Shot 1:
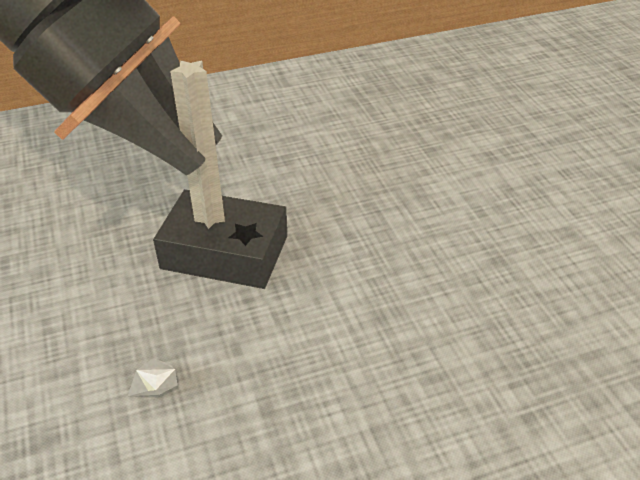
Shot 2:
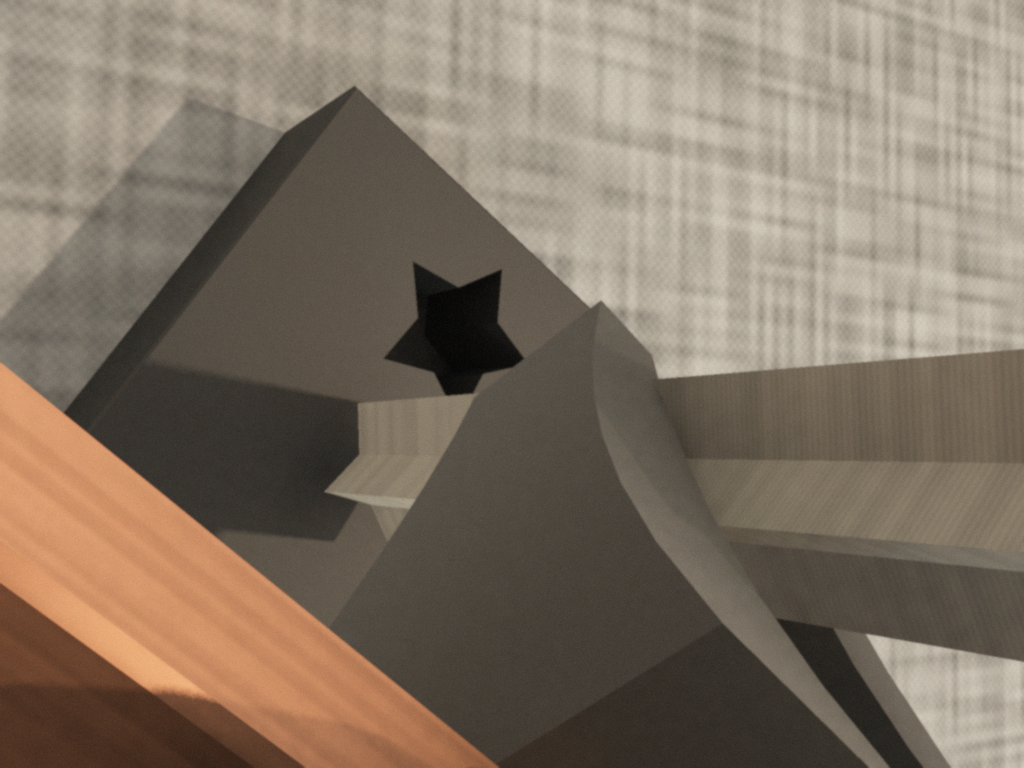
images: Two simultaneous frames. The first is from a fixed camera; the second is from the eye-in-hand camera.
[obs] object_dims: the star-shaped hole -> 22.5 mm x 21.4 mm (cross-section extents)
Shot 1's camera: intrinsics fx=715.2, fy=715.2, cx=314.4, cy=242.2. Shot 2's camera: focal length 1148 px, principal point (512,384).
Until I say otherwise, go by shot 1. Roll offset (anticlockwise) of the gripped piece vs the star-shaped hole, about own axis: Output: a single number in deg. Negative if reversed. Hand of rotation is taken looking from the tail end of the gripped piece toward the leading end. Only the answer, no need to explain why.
-4

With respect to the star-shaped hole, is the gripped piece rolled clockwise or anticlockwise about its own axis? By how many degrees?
clockwise, 4 deg

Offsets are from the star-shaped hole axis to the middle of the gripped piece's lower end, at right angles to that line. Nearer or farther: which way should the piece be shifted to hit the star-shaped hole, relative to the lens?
Nearer

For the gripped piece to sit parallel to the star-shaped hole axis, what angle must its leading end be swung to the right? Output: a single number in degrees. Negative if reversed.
0
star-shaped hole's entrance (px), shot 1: (245,233)
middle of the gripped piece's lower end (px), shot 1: (210,218)
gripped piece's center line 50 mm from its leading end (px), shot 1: (201,152)
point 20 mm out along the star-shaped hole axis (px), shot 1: (243,208)
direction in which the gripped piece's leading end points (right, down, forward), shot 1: [0.01, 0.73, 0.69]
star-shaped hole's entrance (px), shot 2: (458,334)
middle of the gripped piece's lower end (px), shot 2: (396,470)
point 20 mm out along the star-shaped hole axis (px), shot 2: (537,320)
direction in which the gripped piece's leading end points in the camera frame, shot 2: [-0.52, 0.05, 0.85]
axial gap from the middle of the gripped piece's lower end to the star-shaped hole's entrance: 8 mm
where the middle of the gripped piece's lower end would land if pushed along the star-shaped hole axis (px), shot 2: (370,469)
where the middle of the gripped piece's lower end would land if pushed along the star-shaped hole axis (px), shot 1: (211,227)
